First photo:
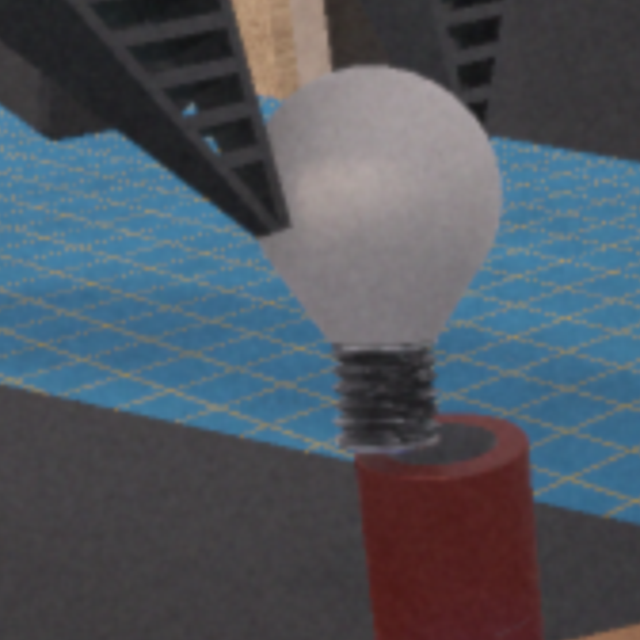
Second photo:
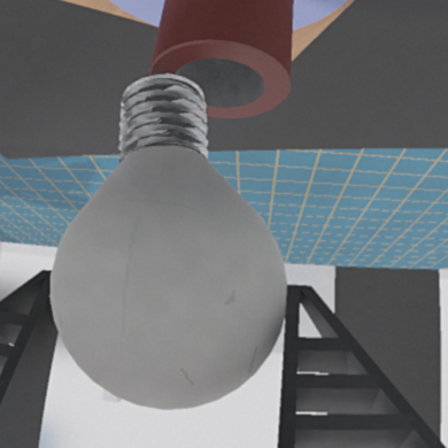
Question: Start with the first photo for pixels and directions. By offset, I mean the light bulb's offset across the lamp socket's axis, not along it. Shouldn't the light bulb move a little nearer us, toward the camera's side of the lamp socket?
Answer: No

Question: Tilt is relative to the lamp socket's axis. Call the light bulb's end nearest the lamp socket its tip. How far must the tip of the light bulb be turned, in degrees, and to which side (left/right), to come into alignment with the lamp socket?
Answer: 3 degrees, right

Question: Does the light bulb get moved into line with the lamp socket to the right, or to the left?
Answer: right

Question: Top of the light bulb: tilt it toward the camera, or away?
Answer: Toward

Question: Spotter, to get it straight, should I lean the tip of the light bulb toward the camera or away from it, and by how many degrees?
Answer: Away from the camera, 11°

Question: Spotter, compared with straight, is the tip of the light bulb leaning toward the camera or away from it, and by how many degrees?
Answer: Toward the camera, 11°
